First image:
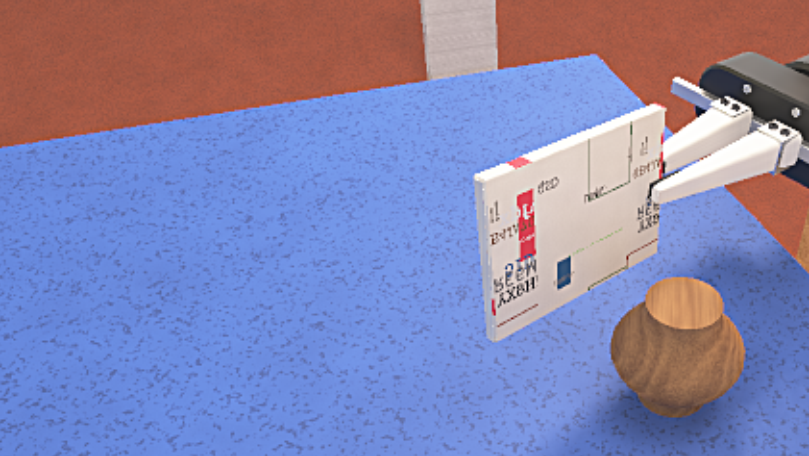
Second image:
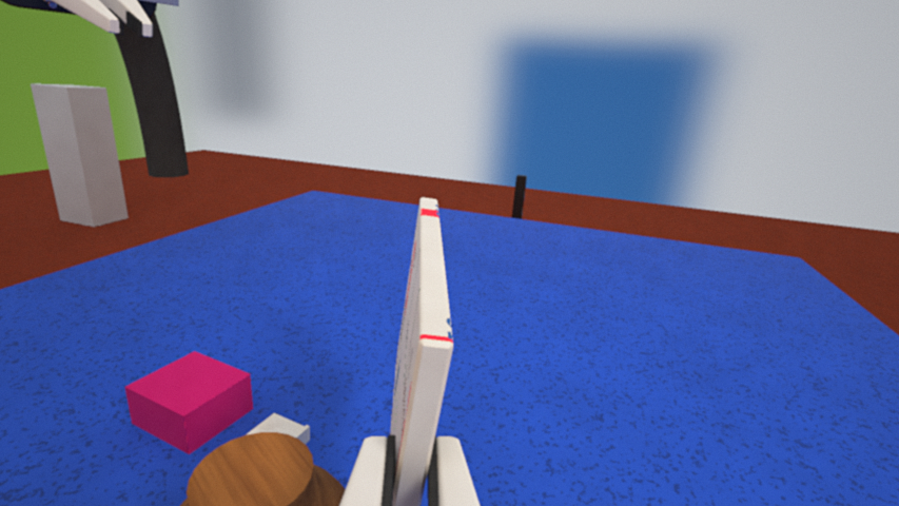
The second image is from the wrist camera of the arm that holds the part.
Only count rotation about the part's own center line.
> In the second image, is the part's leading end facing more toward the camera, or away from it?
Away

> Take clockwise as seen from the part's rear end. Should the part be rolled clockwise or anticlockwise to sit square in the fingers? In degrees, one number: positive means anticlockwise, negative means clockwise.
7

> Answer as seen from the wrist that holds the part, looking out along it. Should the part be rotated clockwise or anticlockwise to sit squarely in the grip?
Anticlockwise

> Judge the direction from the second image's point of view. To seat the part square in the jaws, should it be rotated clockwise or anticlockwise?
Anticlockwise
